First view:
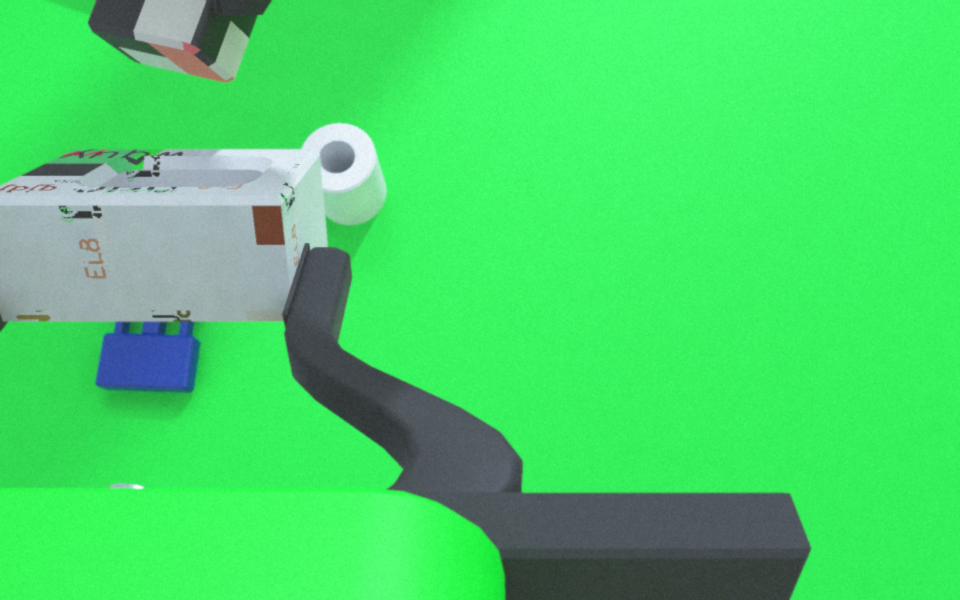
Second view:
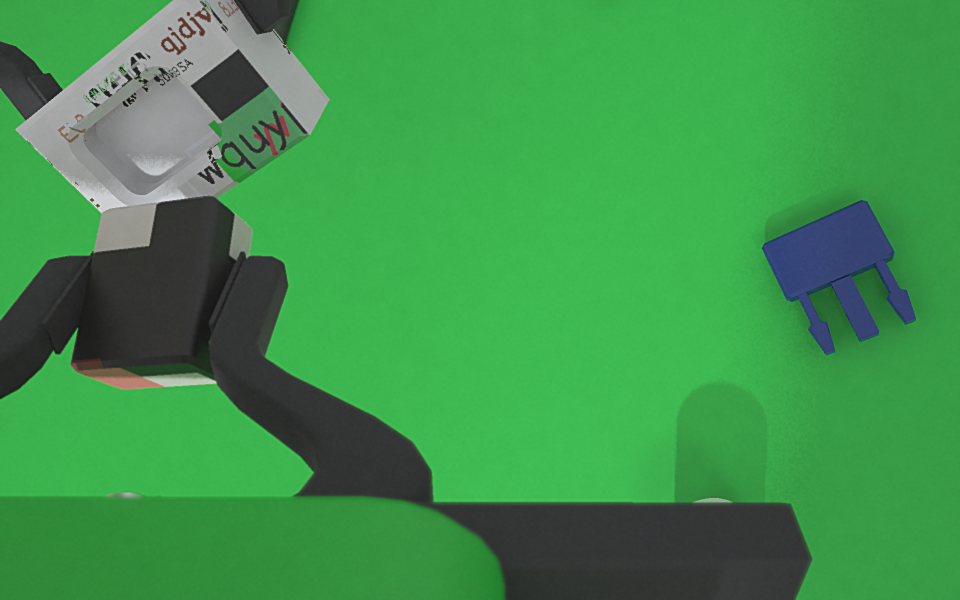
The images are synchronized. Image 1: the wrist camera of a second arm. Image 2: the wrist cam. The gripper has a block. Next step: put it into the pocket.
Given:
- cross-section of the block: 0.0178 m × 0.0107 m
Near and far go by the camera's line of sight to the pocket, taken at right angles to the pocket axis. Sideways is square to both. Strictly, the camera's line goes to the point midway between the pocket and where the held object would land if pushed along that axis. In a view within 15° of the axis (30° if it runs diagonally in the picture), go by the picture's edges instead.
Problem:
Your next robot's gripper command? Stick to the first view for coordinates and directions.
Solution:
Tilt the block's back end 27° left and 22° to the near side, pivoting on its leading end. Turn it 20° counterclockwise, as seen from its back end. Shift the block 0.0097 m to the near side. Then push it straight in.
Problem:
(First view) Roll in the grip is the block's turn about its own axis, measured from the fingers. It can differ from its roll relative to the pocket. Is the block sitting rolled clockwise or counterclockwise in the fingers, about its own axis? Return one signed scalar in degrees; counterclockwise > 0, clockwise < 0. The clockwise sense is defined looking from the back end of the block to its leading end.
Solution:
15
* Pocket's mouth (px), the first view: (178, 170)
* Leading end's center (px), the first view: (160, 57)
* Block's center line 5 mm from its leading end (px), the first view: (173, 23)
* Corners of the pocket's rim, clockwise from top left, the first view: (82, 183), (123, 158), (265, 158), (240, 183)
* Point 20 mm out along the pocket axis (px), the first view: (152, 7)
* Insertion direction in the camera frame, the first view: [0.00, 0.91, 0.41]
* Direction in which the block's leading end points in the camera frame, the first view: [-0.30, 0.95, -0.10]
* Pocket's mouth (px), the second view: (148, 141)
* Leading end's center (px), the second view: (179, 217)
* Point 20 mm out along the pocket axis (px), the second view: (88, 203)
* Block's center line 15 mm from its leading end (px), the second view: (162, 320)
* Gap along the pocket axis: 0.0131 m
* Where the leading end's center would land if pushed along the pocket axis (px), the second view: (209, 176)
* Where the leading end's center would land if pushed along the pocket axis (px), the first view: (175, 153)
